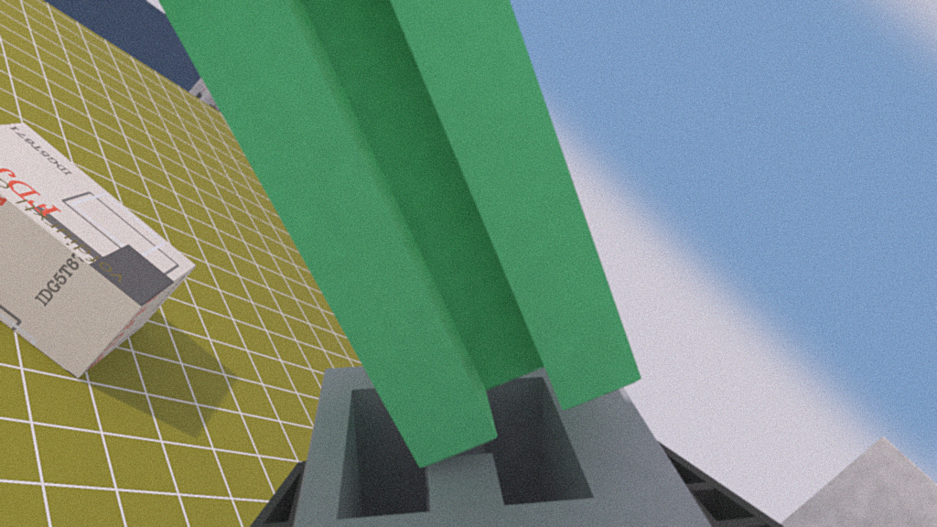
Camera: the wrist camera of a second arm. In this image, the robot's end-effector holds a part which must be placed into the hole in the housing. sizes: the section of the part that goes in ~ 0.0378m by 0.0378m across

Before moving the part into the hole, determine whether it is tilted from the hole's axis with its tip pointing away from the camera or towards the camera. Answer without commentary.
away
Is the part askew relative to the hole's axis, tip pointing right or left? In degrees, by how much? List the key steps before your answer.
Tip at x=511, y=365
50 mm back along its center line: x=399, y=114
If it were straight, that would be at x=511, y=85
The difference has a component of 111.1 px left
At about 6.38 px/mm, that's 111.1 / 6.38 = 17.4 mm
Its rear end leans asin(17.4 / 50) = 20° that way, so its tip points right
Answer: 20° right
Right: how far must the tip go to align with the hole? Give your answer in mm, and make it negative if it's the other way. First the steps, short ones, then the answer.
Tip at x=511, y=365, hole at x=456, y=436
Gap along the axis ≈ 8.0 mm
Pushed straight in, it lands at x=511, y=404
Its miss has a component of 55.4 px right
Scale that way ≈ 5.56 px/mm
Offset = 55.4 / 5.56 = 10.0 mm
Answer: -10.0
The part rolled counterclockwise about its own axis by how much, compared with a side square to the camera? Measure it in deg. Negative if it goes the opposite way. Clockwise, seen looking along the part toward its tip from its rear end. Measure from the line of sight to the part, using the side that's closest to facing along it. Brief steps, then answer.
Across its tip, its midline runs from x=422, y=401 to x=601, y=329
Square to the camera, that would run from x=423, y=405 to x=599, y=326
So it's rolled about 3° clockwise
Answer: -3
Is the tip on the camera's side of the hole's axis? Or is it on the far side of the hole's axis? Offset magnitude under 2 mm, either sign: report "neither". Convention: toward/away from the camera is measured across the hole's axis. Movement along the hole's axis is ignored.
far side
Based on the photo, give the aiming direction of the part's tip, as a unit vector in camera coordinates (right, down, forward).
[0.37, 0.83, 0.41]
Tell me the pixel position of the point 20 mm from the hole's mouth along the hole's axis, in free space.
x=453, y=330
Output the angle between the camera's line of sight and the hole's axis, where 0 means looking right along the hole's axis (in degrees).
57
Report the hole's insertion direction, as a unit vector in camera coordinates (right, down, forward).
[0.02, 0.95, 0.33]
